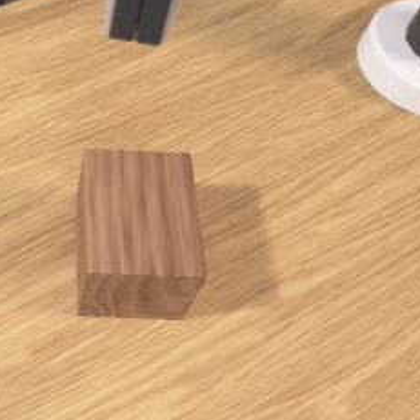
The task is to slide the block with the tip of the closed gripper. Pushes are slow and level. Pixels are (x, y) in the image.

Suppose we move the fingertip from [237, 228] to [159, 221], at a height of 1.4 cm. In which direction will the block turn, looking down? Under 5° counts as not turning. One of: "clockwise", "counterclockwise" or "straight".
counterclockwise
